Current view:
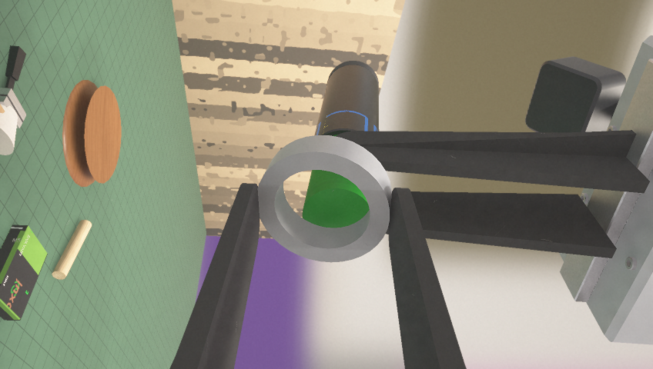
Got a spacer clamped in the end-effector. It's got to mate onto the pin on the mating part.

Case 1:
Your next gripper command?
Swing the spacer's rear end 5° right, pivoting on its leading end. Move the spacer 4.5 mm right and 14.3 mm away from the camera. Then push it straight on.
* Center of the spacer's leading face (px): (327, 191)
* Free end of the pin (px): (337, 217)
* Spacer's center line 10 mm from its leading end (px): (322, 209)
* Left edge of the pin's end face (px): (302, 213)
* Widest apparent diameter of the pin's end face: 71 px
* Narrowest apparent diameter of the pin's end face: 56 px
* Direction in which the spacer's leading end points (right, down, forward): [0.19, -0.53, 0.83]
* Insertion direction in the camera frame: [0.10, -0.54, 0.84]
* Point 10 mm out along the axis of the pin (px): (335, 235)
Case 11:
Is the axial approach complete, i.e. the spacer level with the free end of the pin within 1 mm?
No
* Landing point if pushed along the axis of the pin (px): (329, 183)
